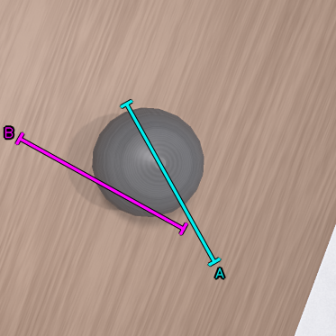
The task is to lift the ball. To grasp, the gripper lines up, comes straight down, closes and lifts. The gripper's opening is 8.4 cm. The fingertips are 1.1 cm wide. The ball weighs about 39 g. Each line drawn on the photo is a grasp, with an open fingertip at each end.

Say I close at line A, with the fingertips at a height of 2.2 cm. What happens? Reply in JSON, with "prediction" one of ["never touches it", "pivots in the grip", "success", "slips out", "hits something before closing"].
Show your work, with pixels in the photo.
Open fingertips: (126, 103) and (214, 261)
Way in: clear.
The fingers overlap it by 2.7 cm from their tips.
Width at the pads: 4.9 cm
Once gripped, the pads press on it head-on.
Weight: about 39 g
Center of mass: (146, 162), 0.6 cm horizontally from the middle of where it's gripped
The pads can hold that.
Answer: {"prediction": "success"}
